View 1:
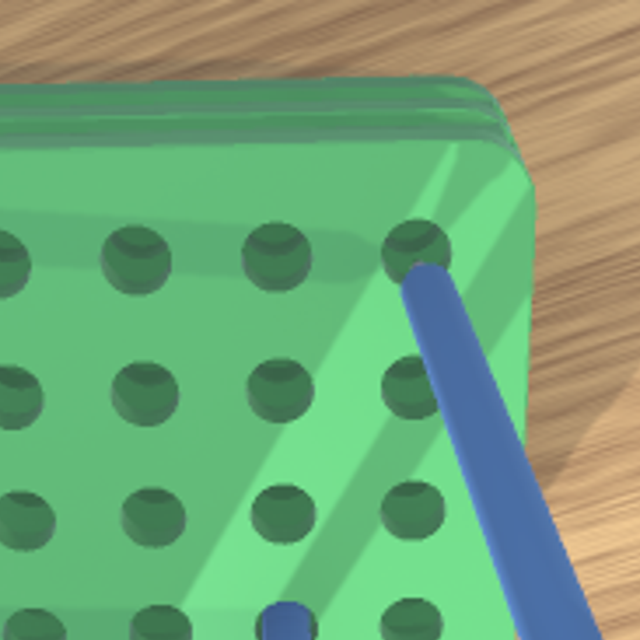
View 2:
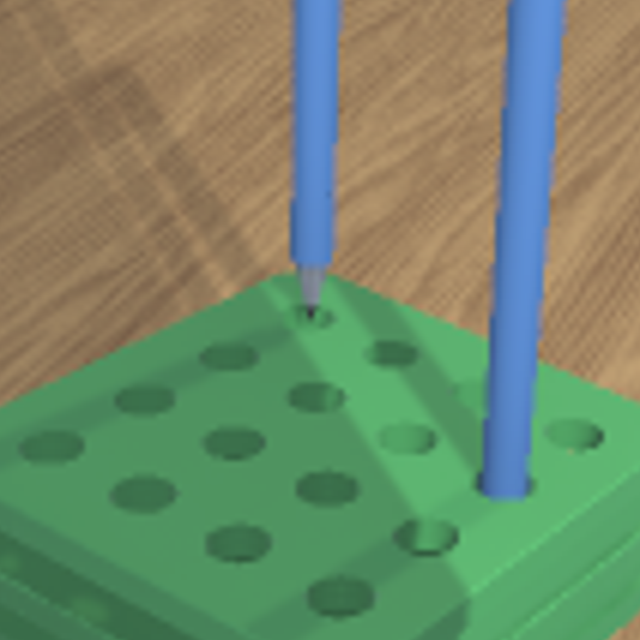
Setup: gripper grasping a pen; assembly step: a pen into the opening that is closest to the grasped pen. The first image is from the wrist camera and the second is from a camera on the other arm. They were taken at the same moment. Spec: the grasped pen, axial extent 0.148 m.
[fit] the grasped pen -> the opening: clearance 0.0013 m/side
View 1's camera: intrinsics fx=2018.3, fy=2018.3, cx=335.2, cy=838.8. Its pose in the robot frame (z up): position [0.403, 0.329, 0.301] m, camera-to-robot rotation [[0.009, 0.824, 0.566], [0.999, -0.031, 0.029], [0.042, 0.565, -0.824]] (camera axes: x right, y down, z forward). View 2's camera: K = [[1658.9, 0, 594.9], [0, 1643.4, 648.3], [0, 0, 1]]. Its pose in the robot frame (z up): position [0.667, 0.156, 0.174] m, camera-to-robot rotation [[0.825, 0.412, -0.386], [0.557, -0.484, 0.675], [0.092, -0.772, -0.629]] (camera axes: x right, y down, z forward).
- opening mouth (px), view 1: (416, 254)
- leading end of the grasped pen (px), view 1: (416, 262)
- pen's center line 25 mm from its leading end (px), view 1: (442, 328)
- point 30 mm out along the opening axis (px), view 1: (434, 334)
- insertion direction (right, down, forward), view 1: [-0.04, -0.57, 0.82]
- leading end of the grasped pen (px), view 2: (310, 318)
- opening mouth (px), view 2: (306, 317)
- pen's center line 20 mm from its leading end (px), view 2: (313, 209)
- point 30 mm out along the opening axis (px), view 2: (303, 152)
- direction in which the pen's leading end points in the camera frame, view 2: [-0.12, 0.80, 0.59]
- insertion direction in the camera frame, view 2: [-0.09, 0.77, 0.63]
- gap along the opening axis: 0.2 mm
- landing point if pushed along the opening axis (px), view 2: (310, 319)
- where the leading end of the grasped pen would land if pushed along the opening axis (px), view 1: (416, 261)

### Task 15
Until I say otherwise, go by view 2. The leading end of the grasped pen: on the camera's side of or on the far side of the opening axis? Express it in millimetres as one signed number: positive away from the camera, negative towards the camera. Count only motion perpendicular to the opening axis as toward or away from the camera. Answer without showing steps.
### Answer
-0.6

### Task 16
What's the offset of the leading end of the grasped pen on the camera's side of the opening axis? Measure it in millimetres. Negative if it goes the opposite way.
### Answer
0.6
